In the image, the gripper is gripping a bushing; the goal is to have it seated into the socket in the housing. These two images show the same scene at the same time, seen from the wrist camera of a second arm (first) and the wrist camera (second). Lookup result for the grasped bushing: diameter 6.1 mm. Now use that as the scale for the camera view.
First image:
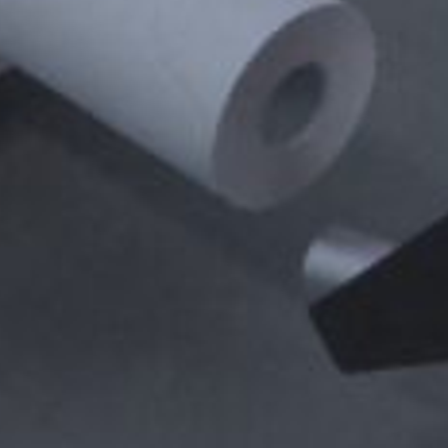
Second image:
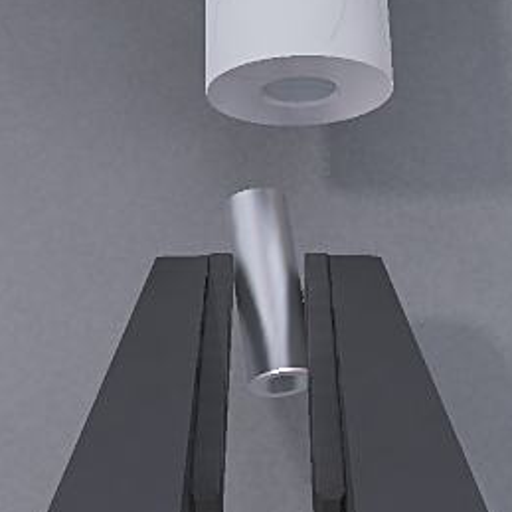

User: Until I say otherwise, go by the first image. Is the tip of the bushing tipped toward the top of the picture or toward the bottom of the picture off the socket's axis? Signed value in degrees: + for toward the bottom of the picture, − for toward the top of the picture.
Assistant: 12

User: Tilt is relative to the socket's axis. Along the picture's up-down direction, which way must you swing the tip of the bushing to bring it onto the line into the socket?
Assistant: Upward
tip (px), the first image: x=328, y=264
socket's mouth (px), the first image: x=295, y=108
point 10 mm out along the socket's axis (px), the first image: x=395, y=167
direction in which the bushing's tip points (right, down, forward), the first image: [-0.66, -0.23, 0.71]
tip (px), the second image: x=255, y=204
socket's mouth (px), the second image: x=299, y=92
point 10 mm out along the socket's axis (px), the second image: x=303, y=195
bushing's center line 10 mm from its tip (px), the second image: x=269, y=300
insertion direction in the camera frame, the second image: [-0.04, -0.90, 0.44]
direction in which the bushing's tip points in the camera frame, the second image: [-0.16, -0.79, 0.59]
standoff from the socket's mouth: 8 mm
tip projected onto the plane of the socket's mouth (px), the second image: x=253, y=124
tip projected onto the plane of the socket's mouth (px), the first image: x=249, y=214

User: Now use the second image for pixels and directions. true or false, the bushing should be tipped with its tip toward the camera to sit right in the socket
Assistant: true
